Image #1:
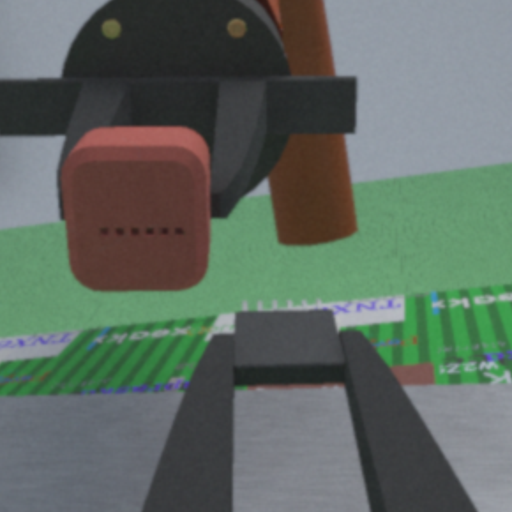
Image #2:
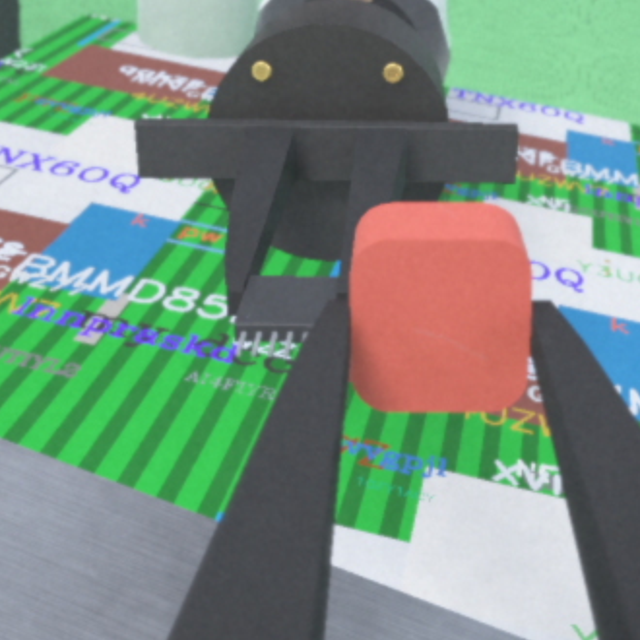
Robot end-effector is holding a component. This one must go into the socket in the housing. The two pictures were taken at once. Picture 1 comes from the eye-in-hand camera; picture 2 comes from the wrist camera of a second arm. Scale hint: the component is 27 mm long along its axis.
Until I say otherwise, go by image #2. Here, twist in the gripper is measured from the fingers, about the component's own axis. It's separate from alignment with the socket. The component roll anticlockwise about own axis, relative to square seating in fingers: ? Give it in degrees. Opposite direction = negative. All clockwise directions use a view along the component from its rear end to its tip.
0.0
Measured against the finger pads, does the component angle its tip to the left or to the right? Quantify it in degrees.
0.0°
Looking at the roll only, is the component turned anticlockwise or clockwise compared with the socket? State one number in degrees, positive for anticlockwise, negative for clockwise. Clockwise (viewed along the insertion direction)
0.8
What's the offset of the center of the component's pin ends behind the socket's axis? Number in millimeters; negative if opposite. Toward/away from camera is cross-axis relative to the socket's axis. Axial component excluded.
15.0
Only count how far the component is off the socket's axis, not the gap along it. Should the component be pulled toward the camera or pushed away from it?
pulled
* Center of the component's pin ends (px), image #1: (281, 302)
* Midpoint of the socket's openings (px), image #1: (142, 232)
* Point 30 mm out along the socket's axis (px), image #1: (119, 302)
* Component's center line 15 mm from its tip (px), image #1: (285, 340)
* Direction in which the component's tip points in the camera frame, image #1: [-0.02, -0.37, 0.93]
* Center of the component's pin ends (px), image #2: (277, 354)
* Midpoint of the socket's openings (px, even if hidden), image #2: (429, 288)
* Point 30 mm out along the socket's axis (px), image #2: (424, 218)
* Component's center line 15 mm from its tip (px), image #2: (288, 312)
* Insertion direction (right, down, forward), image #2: [0.00, 0.34, -0.94]
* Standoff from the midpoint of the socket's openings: 2.0 mm
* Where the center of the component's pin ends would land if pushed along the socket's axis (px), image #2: (276, 360)
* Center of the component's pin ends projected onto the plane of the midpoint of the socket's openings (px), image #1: (281, 297)
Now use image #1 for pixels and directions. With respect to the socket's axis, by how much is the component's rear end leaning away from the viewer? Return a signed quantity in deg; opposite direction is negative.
0.0
